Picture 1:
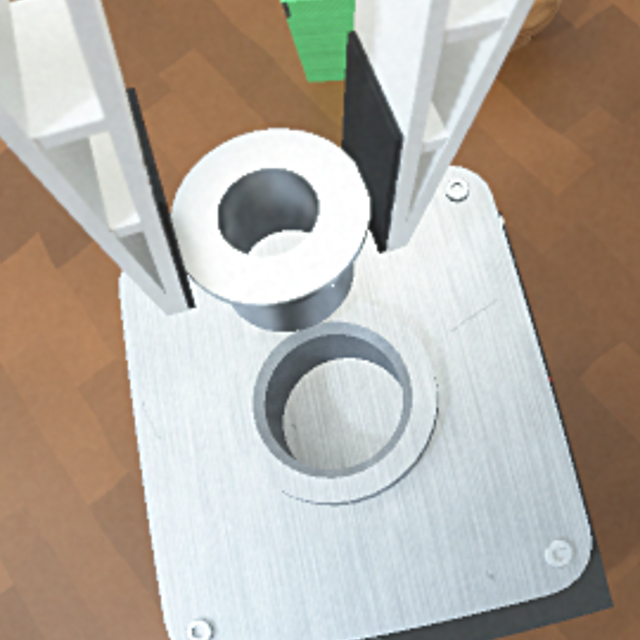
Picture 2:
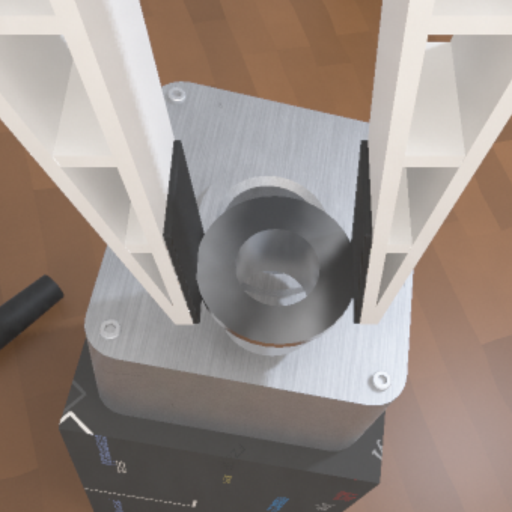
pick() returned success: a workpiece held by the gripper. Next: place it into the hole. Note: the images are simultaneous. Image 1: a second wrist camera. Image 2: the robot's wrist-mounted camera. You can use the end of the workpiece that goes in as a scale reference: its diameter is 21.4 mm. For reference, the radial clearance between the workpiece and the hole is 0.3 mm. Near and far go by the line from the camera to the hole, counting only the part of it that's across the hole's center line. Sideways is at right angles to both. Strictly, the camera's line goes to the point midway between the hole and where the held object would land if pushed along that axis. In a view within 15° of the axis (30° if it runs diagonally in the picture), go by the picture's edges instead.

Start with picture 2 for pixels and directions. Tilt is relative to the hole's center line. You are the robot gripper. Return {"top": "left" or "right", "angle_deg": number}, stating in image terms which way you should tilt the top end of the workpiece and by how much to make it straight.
{"top": "right", "angle_deg": 3}
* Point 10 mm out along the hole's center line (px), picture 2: (280, 197)
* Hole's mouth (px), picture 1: (331, 398)
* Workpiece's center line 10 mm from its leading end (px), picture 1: (277, 241)
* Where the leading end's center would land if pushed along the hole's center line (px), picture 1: (292, 278)
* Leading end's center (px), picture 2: (271, 304)
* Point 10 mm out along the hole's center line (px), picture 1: (320, 382)
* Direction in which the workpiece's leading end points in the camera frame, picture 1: [0.13, 0.50, 0.85]
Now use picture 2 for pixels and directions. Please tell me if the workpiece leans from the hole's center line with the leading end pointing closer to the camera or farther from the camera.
Farther
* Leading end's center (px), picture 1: (288, 271)
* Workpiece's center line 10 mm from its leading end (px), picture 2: (274, 285)
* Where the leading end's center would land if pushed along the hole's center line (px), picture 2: (269, 311)
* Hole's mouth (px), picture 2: (273, 223)
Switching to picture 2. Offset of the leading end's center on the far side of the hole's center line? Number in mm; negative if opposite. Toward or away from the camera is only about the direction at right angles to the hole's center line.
-20.9
